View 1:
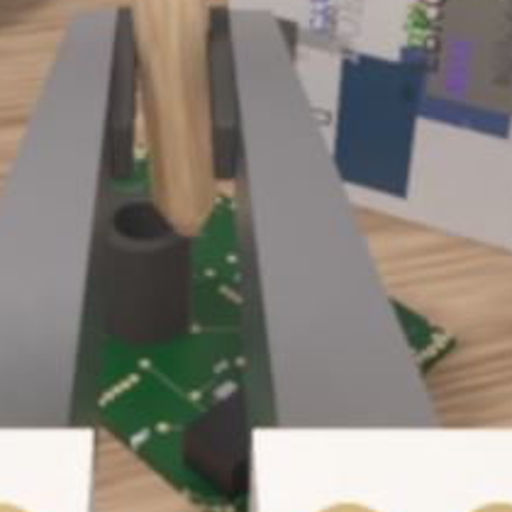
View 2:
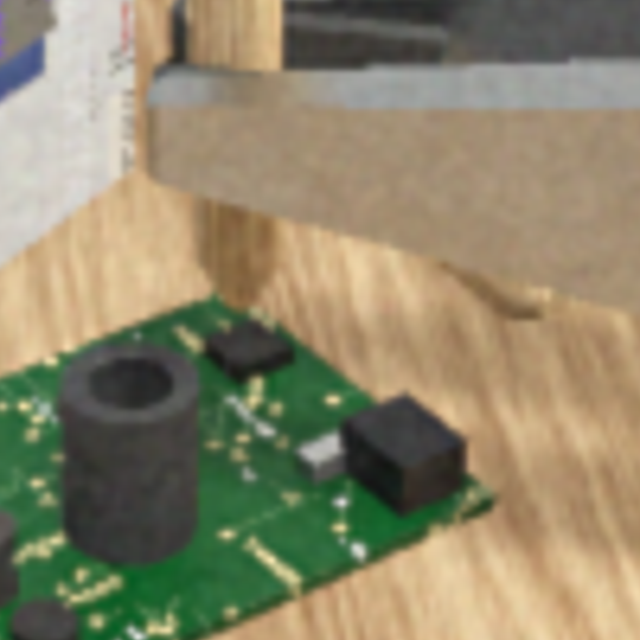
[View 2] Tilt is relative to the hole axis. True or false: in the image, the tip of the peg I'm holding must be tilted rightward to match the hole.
False

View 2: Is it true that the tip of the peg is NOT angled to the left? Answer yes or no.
yes

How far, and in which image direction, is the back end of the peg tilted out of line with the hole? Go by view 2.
3° to the left

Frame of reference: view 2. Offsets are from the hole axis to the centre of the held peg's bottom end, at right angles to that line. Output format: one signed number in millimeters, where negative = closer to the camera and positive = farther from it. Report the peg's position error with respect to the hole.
4.5

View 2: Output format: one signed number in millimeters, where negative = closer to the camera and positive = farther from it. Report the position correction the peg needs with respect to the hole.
-4.5

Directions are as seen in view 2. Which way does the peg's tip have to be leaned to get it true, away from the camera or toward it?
Toward

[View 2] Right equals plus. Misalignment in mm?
10.3 mm

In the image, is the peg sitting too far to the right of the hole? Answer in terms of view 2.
Yes
